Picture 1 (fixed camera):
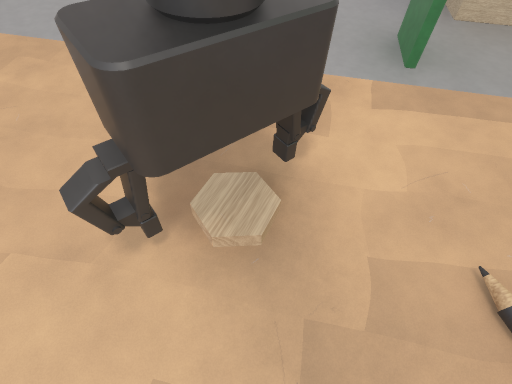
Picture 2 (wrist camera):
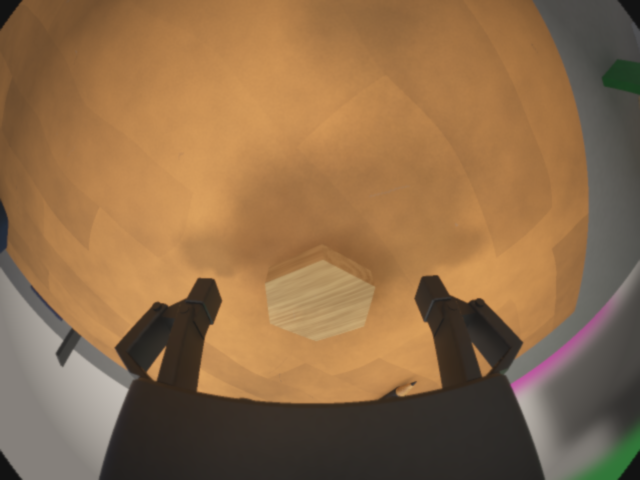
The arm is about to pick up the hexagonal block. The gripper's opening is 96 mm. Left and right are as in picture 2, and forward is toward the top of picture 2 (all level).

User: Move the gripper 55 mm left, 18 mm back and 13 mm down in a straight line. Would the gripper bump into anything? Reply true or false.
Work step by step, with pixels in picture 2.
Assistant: Path of the gripper's tip: (318, 292) to (222, 296)
Height above the table: 15 mm to 3 mm
After 22 mm, a finger hits the hexagonal block at (374, 284).
Answer: true
